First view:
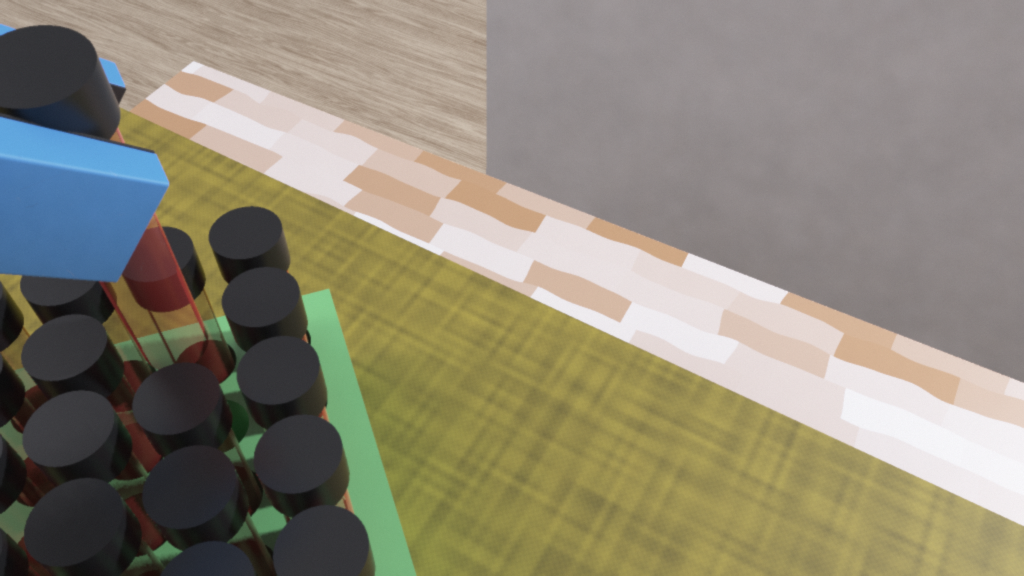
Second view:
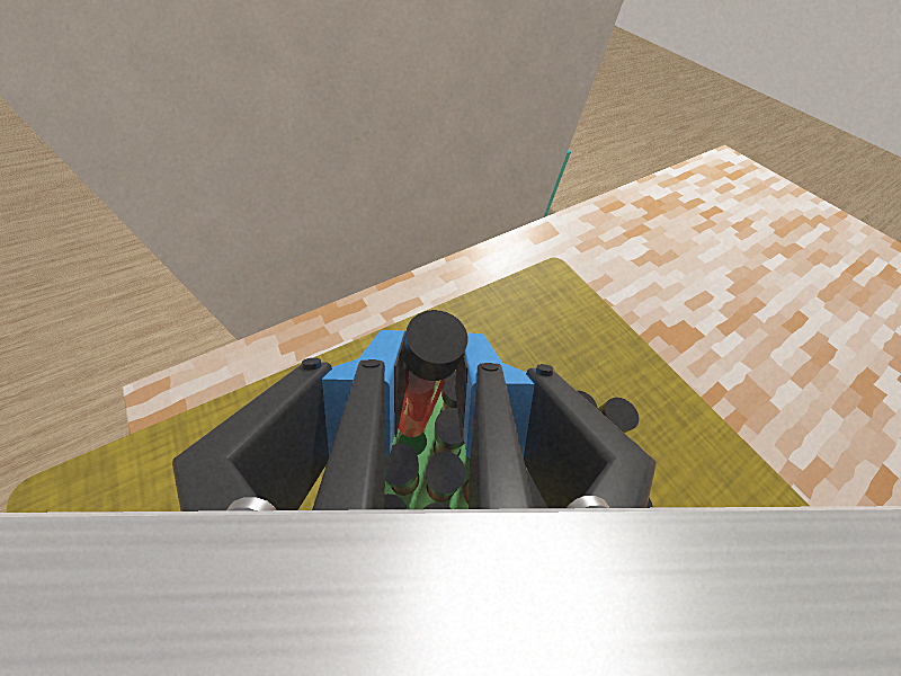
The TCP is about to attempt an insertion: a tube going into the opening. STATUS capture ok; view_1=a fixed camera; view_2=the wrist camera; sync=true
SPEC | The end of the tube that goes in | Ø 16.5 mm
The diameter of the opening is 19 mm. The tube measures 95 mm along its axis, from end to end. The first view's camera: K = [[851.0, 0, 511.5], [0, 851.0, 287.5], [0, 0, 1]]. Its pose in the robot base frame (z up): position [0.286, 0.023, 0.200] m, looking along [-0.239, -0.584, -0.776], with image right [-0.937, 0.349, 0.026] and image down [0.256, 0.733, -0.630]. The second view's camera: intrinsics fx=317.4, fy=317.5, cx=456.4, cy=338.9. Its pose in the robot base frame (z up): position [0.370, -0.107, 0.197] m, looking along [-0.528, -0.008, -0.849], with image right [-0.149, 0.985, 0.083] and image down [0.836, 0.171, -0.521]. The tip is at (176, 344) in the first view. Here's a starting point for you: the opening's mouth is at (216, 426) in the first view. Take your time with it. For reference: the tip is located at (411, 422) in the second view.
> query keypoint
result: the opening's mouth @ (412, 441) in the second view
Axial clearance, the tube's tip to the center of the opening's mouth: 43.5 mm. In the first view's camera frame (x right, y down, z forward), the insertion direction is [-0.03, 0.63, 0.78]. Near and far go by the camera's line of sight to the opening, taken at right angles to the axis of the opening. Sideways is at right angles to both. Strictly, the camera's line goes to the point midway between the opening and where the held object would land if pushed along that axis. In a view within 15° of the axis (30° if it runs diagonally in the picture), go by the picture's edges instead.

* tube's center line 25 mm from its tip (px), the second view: (416, 408)
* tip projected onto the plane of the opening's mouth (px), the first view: (217, 429)
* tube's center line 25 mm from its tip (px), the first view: (149, 292)

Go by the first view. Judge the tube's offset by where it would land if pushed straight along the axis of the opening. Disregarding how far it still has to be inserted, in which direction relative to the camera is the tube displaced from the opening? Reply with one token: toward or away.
toward

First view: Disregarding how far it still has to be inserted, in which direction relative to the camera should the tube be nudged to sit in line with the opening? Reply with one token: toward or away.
away
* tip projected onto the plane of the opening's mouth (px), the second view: (414, 441)

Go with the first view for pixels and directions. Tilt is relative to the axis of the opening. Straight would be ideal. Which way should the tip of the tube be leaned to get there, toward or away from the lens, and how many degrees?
Toward the lens, 7°

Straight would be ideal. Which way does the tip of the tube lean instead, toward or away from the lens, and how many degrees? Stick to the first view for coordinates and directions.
Away from the lens, 7°
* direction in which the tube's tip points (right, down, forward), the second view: [-0.20, 0.51, 0.84]
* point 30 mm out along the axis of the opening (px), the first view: (189, 371)
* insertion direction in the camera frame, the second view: [-0.08, 0.52, 0.85]

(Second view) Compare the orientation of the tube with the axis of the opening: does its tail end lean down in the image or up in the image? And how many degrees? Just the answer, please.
0°
